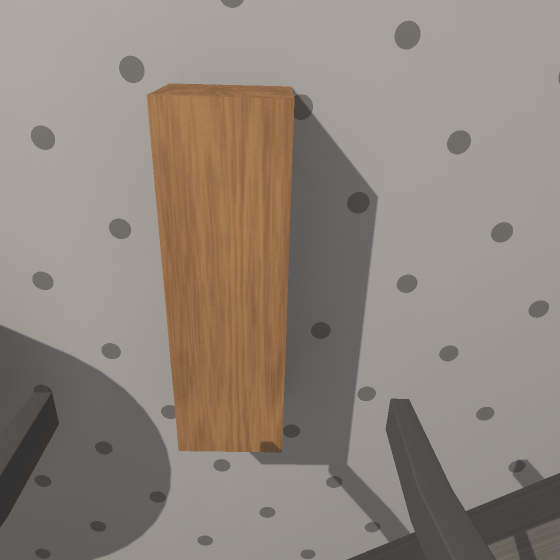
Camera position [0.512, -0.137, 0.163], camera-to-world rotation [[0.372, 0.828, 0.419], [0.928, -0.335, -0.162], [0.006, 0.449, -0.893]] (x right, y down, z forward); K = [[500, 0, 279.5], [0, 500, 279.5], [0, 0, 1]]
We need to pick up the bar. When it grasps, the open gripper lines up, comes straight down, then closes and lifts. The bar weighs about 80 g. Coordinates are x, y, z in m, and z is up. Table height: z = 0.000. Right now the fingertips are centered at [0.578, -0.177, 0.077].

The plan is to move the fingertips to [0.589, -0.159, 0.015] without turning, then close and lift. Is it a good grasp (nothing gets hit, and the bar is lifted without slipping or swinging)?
No

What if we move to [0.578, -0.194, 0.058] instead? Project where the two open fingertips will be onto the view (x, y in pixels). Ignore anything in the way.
[27, 378] and [308, 383]

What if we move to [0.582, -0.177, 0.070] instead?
[78, 402] and [387, 408]

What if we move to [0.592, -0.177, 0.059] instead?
[113, 401] and [389, 406]

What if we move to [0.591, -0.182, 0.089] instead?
[48, 500] and [391, 504]

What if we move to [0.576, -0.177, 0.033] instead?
[110, 302] and [356, 307]
